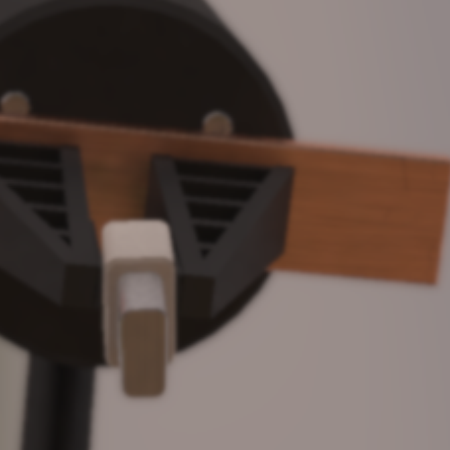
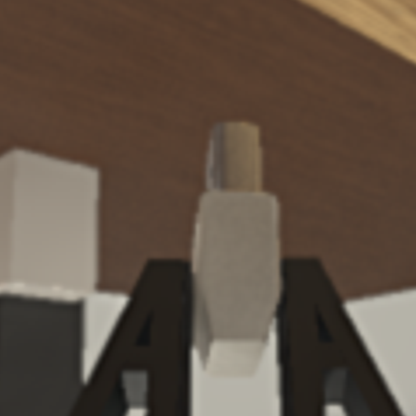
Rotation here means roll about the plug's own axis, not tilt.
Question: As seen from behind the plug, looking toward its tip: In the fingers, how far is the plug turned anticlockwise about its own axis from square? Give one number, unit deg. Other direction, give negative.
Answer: -7

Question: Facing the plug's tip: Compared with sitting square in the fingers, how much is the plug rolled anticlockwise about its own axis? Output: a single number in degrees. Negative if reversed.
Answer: 7

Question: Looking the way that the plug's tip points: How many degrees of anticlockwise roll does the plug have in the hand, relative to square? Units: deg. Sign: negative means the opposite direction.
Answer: -7

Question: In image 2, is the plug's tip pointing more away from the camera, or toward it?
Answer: Away

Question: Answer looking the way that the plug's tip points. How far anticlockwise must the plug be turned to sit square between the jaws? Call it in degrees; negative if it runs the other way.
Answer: 7
